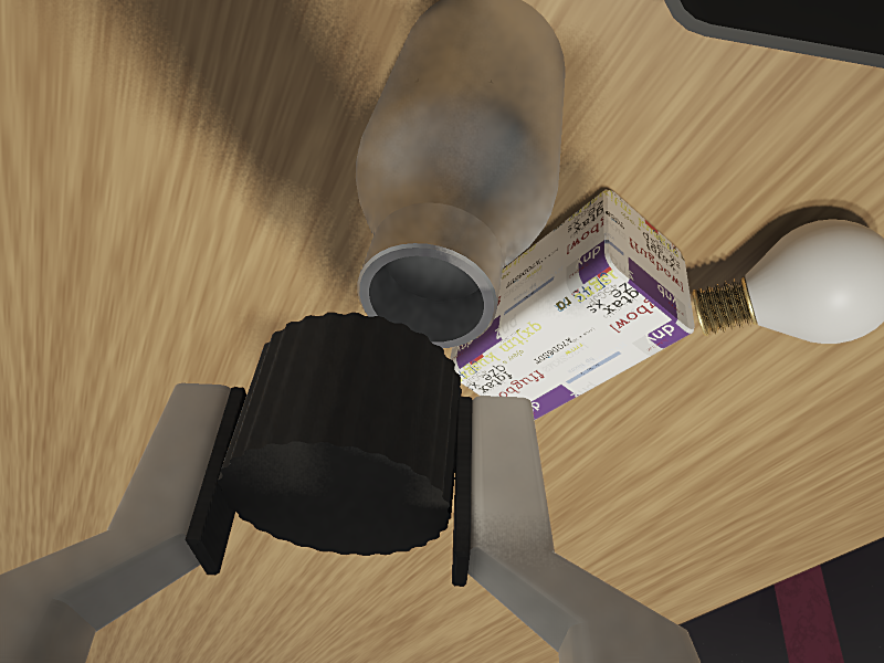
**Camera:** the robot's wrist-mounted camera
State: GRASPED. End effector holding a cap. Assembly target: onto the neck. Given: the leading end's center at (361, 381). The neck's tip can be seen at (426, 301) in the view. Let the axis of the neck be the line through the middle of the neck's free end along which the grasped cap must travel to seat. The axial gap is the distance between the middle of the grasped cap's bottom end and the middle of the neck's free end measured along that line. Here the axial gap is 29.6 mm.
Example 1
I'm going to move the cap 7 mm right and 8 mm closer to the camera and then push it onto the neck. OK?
No. That move goes the wrong way. Swing the cap's back end 4° left, pivoting on its leading end. Shift the cap 7 mm right and 8 mm farther from the camera. Then guide it straight on.
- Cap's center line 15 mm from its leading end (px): (344, 463)
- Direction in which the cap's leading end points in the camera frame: [0.09, -0.74, 0.67]
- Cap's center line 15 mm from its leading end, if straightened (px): (337, 460)
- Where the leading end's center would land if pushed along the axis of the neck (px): (397, 263)
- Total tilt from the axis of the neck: 4°
